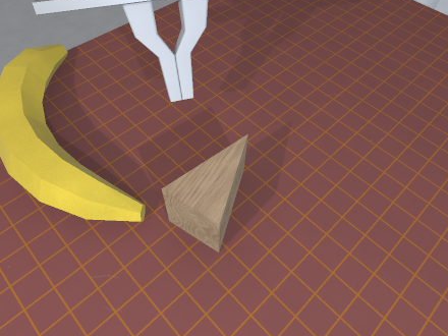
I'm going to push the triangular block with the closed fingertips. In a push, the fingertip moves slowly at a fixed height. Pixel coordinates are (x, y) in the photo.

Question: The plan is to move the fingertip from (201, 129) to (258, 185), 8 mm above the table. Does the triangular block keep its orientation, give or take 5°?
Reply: No
